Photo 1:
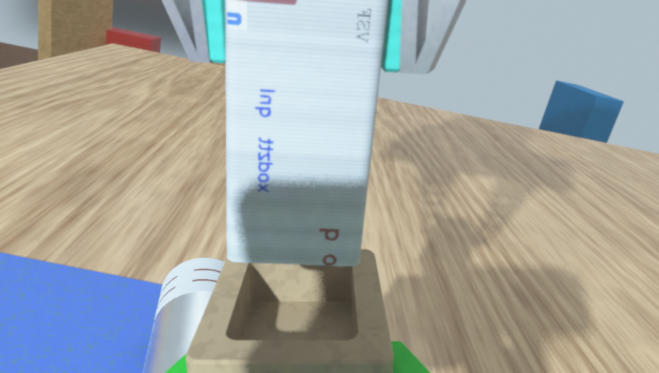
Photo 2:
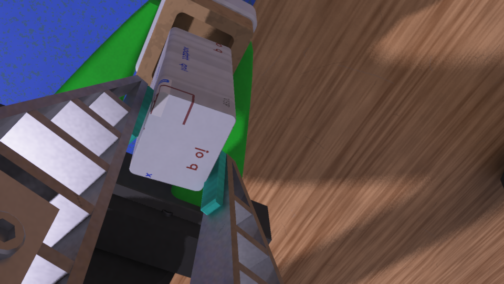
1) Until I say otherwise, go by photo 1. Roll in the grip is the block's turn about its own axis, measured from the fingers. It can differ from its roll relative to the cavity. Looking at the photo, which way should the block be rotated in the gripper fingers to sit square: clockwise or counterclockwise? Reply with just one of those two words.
clockwise
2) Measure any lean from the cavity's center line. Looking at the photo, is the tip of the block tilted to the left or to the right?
To the left.
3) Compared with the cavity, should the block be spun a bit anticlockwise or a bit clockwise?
clockwise
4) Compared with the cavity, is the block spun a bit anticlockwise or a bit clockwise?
anticlockwise
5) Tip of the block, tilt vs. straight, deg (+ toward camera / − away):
-3.2°
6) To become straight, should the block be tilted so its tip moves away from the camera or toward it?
It should be tilted so its tip moves toward the camera.
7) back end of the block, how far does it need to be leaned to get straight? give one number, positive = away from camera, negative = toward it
+3.2°
